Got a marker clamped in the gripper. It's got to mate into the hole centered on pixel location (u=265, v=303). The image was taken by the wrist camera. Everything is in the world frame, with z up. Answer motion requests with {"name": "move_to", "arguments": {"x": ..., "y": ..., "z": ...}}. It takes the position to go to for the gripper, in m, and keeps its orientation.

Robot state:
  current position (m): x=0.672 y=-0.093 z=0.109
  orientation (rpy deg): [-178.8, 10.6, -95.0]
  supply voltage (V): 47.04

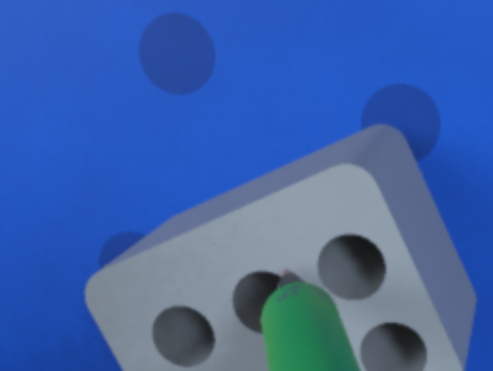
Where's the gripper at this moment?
x=0.672 y=-0.093 z=0.109

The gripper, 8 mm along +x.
{"name": "move_to", "arguments": {"x": 0.680, "y": -0.093, "z": 0.109}}
